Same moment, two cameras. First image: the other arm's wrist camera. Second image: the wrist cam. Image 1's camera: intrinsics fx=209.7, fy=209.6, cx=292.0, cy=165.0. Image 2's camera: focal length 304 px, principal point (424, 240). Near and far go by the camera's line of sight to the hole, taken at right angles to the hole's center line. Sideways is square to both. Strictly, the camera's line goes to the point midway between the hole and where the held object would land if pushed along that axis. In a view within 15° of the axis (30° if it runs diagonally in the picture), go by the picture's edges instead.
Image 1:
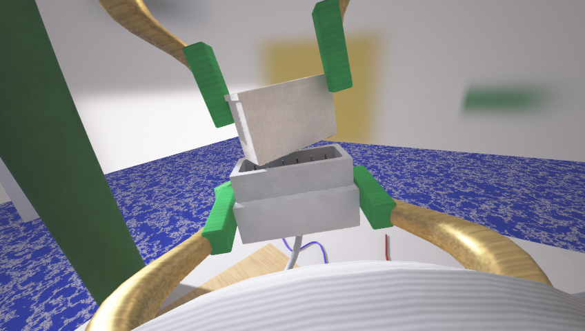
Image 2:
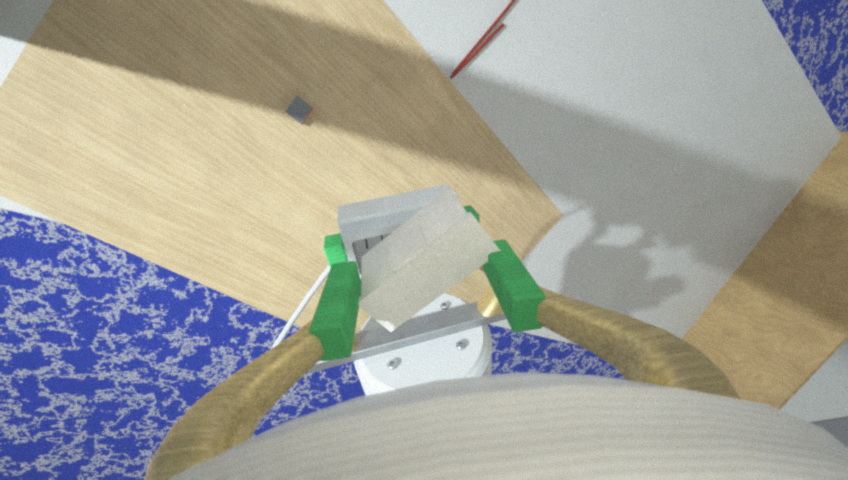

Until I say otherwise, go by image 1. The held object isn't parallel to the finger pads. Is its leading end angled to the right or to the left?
left
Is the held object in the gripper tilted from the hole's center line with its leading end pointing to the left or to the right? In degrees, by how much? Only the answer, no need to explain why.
3 deg right
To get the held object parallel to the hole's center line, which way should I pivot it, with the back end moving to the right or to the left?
right
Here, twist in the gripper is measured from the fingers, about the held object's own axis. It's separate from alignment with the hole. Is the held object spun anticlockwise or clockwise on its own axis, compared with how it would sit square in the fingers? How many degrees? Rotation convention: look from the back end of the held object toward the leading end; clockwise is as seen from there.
31 deg anticlockwise
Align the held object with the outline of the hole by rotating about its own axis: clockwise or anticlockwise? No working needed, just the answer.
clockwise
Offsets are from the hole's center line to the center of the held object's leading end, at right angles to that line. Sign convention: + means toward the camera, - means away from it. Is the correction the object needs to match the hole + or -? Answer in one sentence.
The correction is +.
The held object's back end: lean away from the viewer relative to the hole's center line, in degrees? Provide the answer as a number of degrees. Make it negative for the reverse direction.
-1
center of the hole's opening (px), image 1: (289, 158)
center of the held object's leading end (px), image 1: (293, 145)
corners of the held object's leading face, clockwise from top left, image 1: (244, 158), (317, 130), (338, 133), (259, 166)
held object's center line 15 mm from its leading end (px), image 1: (285, 109)
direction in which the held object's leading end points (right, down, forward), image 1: [0.19, 0.90, 0.38]
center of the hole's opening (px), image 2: (409, 247)
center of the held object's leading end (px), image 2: (415, 237)
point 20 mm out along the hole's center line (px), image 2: (421, 276)
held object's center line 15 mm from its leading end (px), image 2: (422, 259)
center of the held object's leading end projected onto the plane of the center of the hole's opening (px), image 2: (413, 233)
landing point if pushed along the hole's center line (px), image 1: (294, 153)
